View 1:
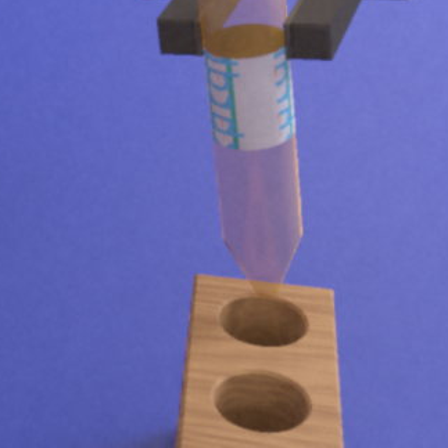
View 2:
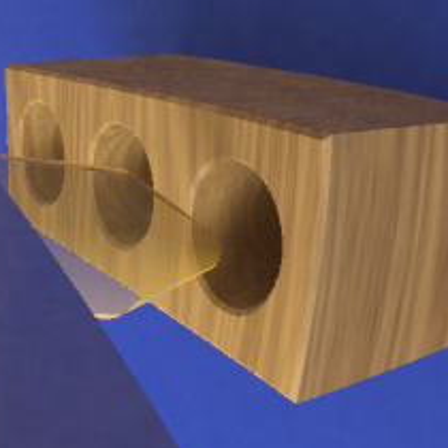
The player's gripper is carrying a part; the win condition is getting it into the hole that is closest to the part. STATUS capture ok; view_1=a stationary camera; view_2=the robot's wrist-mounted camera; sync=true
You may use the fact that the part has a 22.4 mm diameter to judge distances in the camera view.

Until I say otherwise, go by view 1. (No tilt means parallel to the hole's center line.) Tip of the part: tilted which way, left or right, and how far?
11° to the right

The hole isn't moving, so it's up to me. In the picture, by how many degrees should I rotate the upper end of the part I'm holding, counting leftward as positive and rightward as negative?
-11°

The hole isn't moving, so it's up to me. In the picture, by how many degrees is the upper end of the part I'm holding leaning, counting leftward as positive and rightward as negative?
11°

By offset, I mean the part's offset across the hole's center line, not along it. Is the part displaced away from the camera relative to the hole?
Yes

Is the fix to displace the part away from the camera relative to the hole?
No

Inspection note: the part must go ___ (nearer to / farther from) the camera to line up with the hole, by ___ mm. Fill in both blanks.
Nearer to, 3 mm

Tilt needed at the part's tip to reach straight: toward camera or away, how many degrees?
Toward, 2°

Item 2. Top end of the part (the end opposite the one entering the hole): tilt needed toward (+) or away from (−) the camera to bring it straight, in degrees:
-2°

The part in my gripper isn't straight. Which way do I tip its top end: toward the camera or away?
Away from the camera.
